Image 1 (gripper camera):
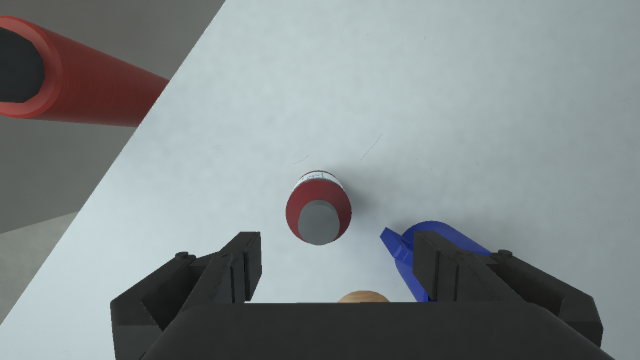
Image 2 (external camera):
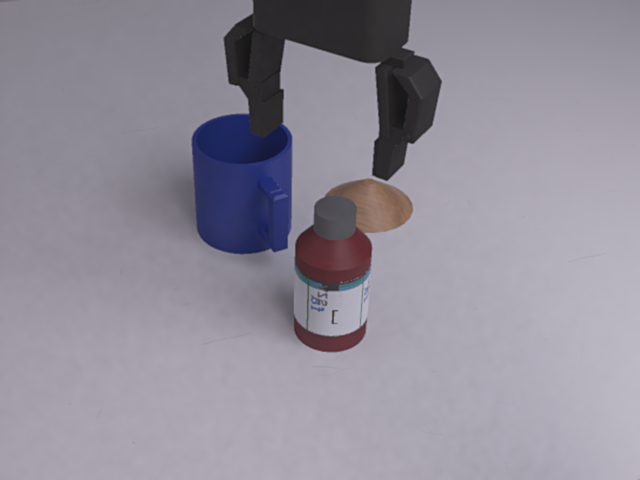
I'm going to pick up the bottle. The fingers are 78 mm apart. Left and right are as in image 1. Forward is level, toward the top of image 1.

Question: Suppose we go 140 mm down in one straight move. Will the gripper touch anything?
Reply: Yes
